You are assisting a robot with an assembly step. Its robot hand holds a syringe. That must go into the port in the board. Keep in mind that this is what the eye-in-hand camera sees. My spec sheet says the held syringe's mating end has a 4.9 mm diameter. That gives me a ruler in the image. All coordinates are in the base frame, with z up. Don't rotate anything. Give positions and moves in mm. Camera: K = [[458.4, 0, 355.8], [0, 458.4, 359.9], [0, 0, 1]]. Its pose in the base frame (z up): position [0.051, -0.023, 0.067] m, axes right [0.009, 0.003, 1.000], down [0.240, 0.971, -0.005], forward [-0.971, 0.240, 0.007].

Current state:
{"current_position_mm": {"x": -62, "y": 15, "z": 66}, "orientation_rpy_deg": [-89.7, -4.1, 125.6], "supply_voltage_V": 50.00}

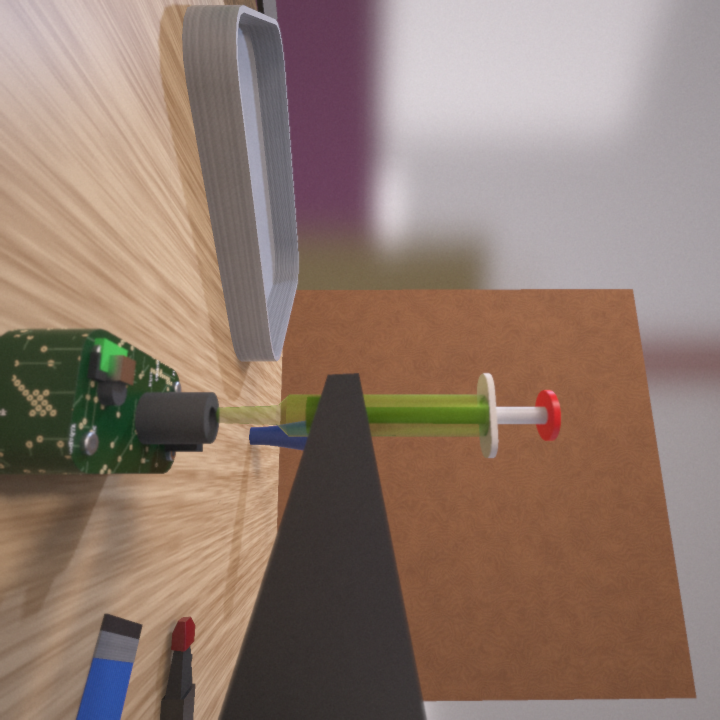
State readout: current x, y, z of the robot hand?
{"x": -62, "y": 15, "z": 66}

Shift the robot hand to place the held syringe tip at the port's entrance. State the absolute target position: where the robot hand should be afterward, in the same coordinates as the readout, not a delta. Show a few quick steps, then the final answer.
Now at {"x": -62, "y": 15, "z": 66}
Move by {"x": 4, "y": -1, "z": -1}
x: -62 + 4 = -58
y: 15 - 1 = 14
z: 66 - 1 = 65
Answer: {"x": -58, "y": 14, "z": 65}
